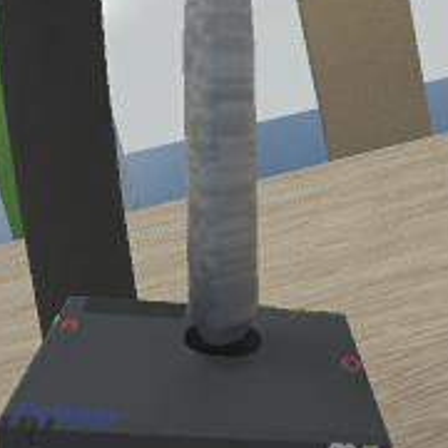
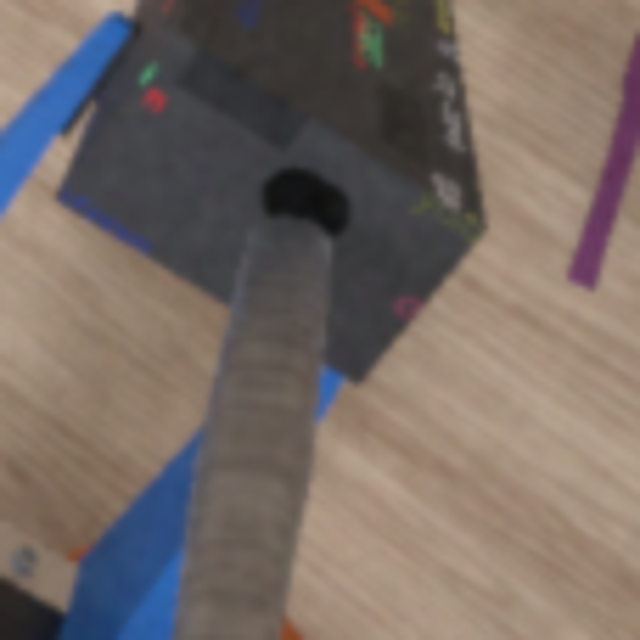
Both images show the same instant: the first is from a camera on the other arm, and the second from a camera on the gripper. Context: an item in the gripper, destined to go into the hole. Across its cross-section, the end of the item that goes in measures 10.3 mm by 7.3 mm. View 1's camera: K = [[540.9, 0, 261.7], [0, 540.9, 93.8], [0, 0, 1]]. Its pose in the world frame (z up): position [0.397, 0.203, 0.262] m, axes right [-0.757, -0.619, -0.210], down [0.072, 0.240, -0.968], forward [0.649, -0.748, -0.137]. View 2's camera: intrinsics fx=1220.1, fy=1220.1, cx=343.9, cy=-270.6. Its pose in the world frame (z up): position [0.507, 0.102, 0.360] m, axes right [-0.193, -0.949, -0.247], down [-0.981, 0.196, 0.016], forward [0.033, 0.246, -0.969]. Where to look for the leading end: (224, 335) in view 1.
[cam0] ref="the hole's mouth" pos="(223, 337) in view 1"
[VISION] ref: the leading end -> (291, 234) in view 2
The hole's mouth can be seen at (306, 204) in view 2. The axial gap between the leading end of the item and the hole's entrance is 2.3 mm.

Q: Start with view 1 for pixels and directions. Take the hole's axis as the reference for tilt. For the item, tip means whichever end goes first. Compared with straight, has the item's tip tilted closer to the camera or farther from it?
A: Closer to the camera.

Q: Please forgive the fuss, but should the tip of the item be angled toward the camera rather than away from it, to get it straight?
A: No

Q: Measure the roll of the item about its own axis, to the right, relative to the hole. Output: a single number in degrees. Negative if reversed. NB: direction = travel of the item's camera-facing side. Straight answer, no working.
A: 30

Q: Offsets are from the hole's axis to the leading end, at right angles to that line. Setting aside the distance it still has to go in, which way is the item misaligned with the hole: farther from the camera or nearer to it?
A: Nearer

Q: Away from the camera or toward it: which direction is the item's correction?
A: Away from the camera.
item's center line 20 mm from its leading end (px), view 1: (221, 196)
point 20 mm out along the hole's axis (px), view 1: (234, 209)
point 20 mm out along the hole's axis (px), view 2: (297, 316)
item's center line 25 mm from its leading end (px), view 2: (272, 352)
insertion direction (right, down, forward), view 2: [0.02, -0.22, 0.98]
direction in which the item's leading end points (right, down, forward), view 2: [0.03, -0.06, 1.00]
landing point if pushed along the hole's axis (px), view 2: (292, 223)
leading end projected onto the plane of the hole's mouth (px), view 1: (222, 350)
